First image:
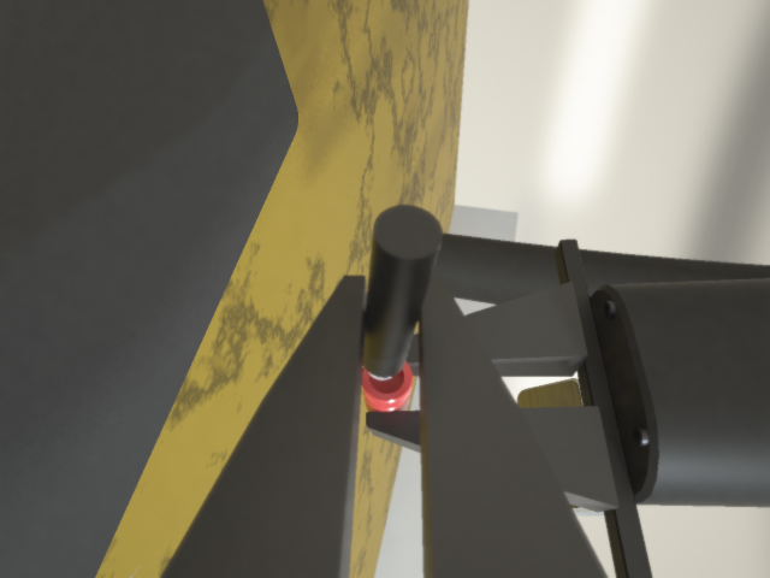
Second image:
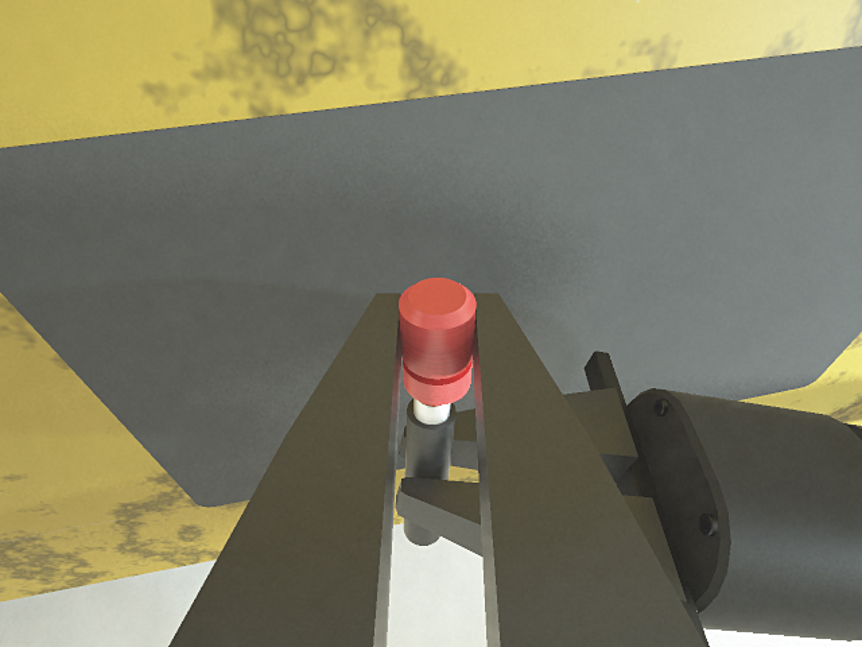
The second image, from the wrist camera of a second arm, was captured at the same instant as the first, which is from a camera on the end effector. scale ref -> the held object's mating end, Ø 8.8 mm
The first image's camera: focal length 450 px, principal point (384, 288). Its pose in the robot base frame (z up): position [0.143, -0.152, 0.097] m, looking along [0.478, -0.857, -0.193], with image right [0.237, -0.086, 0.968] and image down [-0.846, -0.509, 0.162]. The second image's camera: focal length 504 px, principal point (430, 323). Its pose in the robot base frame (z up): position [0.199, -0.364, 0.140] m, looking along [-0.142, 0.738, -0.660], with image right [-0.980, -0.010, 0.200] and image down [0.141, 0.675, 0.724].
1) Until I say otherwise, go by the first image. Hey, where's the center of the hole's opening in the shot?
(386, 376)
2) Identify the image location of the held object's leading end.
(381, 365)
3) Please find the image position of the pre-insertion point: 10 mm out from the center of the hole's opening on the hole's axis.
(386, 364)
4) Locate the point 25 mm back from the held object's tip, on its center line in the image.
(390, 321)
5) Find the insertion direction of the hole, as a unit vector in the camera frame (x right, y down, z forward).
[0.00, 0.49, 0.87]
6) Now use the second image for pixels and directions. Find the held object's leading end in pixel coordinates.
(432, 393)
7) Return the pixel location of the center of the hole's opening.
(437, 379)
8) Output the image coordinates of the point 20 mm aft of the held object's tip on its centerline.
(428, 448)
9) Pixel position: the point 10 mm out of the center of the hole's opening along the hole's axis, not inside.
(437, 408)
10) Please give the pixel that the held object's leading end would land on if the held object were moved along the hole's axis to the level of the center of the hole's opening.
(432, 374)
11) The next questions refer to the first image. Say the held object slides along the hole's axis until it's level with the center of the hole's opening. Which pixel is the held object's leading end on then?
(382, 373)
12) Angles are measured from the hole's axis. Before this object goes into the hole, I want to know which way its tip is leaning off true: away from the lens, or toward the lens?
Toward the lens
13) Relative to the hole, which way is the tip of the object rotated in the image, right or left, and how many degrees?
Left, 5.1 degrees
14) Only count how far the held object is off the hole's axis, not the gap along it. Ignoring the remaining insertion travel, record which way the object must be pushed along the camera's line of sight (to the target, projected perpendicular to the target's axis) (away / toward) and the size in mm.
Toward, 1.1 mm
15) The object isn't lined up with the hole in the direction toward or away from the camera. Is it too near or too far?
Too far
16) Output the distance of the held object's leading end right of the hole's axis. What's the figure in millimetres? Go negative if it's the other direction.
-1.4
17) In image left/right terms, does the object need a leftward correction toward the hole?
No
